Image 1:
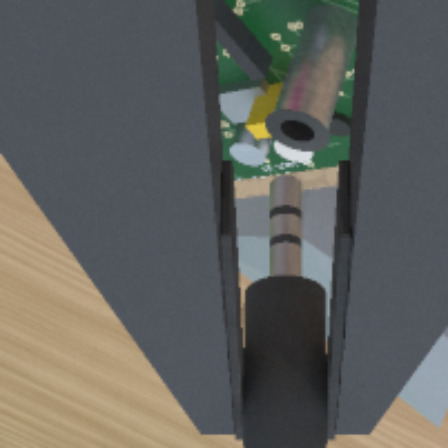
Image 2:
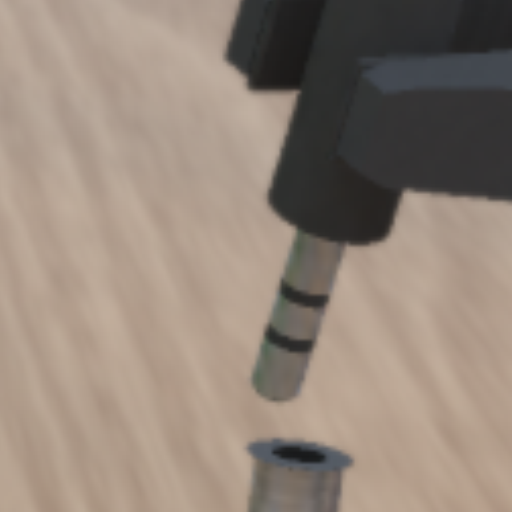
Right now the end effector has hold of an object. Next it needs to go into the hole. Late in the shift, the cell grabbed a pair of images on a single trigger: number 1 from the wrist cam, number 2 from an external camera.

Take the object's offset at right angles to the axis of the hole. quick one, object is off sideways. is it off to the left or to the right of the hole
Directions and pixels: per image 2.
to the left

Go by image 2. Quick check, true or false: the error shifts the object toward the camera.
True

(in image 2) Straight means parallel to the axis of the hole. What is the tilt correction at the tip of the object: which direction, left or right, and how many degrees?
Right, 9.4°

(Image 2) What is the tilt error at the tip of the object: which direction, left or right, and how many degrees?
Left, 9.4°

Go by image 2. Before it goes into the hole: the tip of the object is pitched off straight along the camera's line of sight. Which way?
Away from the lens

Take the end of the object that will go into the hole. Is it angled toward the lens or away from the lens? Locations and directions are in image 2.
Away from the lens

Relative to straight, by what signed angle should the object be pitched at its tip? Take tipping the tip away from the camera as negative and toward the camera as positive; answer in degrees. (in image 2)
+12.4°
